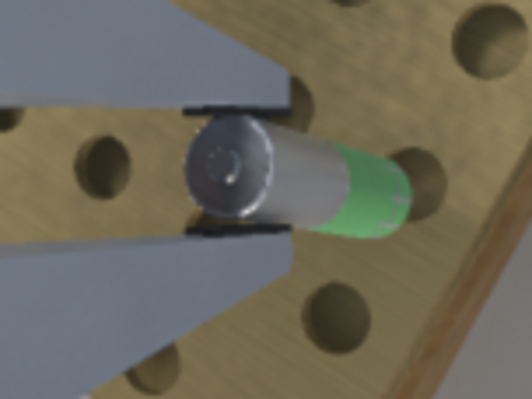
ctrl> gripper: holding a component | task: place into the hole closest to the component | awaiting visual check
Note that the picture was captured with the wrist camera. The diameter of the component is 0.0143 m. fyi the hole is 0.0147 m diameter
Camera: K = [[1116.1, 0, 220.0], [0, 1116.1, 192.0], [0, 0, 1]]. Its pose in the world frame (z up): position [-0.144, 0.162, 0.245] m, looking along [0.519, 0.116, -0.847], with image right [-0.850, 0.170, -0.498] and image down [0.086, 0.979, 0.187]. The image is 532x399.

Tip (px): [372, 197]
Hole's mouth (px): [410, 184]
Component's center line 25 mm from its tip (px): [308, 183]
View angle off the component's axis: 23.5°
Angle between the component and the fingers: 20.6°
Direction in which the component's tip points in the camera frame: [0.51, 0.09, 0.86]
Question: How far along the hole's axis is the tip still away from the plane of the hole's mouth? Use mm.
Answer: Can't tell exactly from this far: roughly 14 to 37 mm. A closer look would settle it.
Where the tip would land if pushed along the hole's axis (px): [413, 193]
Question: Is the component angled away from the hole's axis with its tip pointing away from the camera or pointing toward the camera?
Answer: Toward
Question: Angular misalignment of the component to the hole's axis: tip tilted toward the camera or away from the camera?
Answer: Toward
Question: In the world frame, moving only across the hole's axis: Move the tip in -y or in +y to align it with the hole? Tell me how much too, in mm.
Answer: 1.9 mm -y
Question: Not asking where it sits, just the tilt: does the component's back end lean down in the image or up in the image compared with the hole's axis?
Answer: Up
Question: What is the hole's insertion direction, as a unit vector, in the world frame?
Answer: [0.11, 0.15, -0.98]
